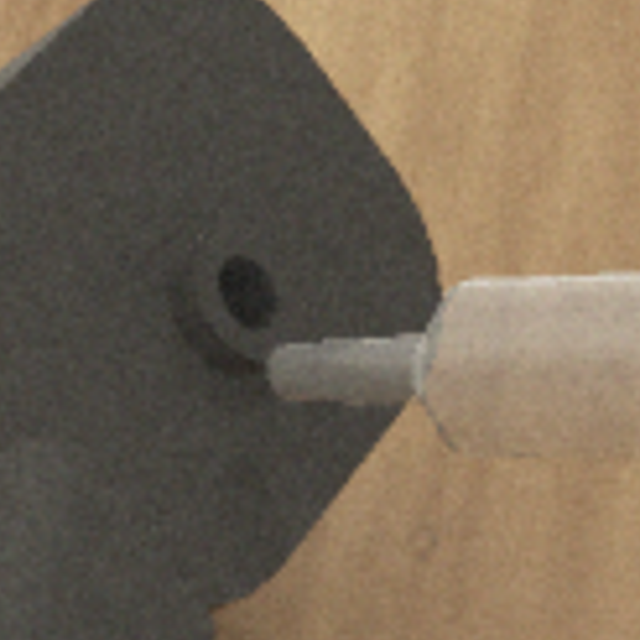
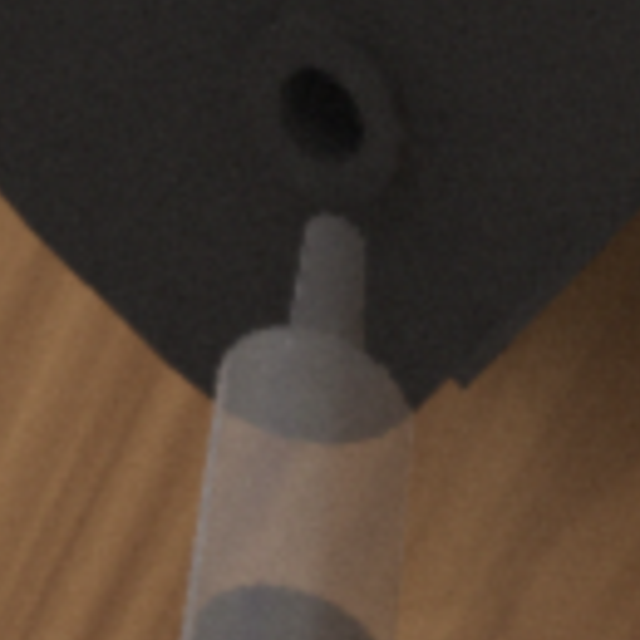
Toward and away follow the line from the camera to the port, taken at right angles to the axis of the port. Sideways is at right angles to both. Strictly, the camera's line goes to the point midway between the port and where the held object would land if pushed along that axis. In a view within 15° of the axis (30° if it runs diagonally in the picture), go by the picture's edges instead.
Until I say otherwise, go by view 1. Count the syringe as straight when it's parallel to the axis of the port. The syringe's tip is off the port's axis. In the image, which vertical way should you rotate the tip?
Down

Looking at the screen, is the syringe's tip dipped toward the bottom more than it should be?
No

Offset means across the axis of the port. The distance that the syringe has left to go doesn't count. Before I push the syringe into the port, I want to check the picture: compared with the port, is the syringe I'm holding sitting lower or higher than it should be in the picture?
lower

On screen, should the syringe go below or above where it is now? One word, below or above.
above

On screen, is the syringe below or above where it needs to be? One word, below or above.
below
